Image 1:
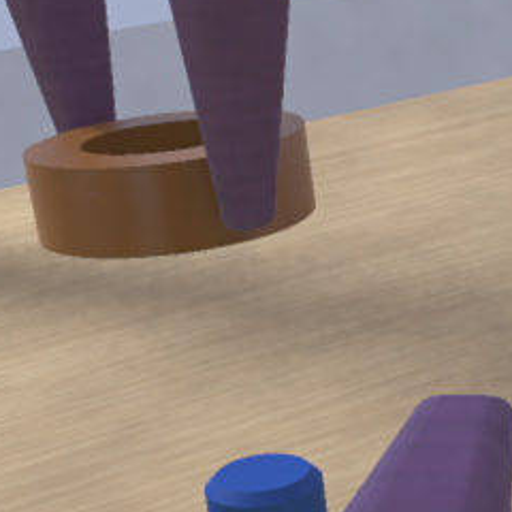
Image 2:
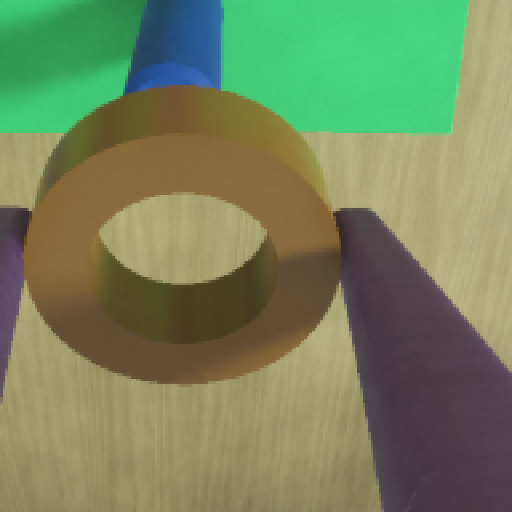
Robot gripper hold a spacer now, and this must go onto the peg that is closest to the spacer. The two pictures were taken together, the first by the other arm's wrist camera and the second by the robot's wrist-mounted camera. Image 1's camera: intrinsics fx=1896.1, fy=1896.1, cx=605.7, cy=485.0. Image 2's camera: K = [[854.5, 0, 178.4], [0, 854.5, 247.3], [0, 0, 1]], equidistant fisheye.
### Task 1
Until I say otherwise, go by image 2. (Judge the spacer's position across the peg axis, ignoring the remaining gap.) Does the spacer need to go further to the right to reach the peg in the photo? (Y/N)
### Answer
N
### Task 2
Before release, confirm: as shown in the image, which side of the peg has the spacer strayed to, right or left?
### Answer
Right
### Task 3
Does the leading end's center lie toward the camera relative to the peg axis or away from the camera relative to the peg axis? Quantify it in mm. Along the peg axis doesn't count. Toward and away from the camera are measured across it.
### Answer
toward, 7 mm
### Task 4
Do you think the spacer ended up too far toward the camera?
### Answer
Yes
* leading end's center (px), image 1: [179, 222]
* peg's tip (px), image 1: [262, 471]
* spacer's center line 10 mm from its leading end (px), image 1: [169, 161]
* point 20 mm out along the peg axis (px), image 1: [247, 363]
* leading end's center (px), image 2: [182, 215]
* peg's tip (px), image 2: [170, 113]
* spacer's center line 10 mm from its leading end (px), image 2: [182, 255]
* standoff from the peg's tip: 45 mm
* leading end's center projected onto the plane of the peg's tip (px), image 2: [194, 86]
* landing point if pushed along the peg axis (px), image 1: [217, 474]
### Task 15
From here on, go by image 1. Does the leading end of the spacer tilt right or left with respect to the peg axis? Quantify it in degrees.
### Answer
right, 1°
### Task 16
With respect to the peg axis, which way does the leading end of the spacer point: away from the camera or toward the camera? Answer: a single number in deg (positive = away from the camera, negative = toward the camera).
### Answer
-3
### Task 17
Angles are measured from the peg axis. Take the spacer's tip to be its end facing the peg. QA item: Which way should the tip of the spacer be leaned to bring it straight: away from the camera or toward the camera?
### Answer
The tip should be leaned 3° away from the camera.
